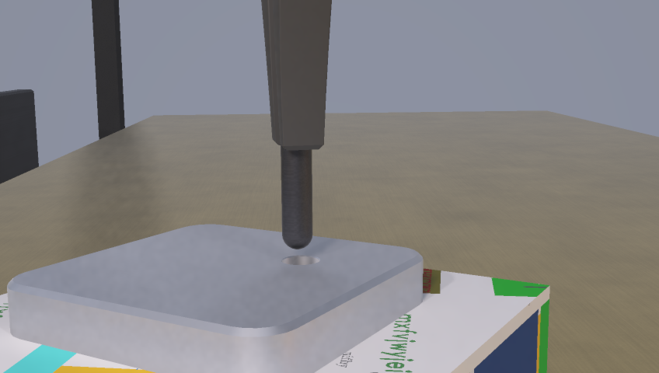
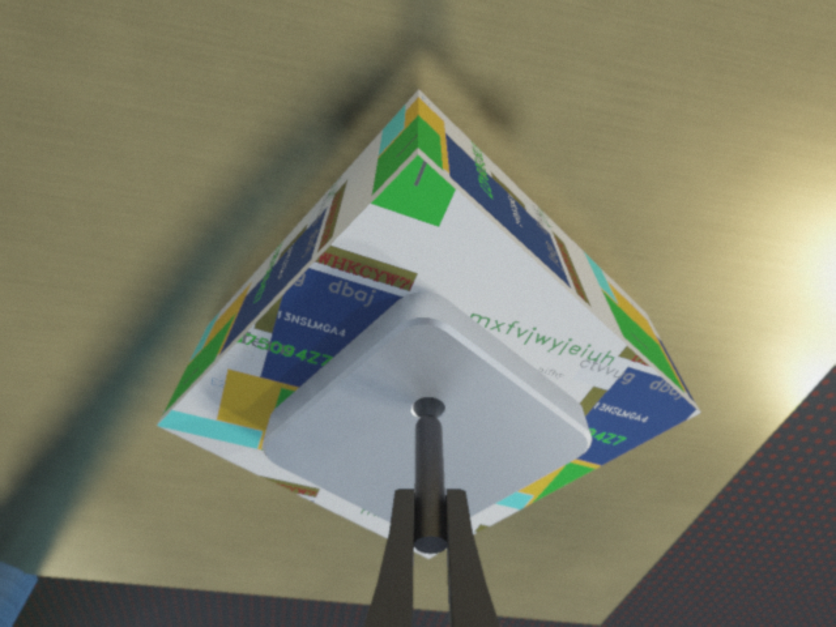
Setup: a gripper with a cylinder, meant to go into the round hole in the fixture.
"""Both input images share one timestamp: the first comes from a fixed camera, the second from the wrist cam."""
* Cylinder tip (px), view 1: (297, 248)
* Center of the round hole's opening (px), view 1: (300, 260)
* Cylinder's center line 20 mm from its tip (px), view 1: (296, 166)
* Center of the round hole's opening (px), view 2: (428, 408)
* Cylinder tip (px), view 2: (428, 418)
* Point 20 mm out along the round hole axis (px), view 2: (429, 469)
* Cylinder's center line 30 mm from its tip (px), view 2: (430, 518)
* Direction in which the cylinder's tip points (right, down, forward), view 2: [0.00, -0.61, 0.79]
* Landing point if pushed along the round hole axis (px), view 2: (428, 410)
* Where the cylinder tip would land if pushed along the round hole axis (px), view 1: (297, 260)
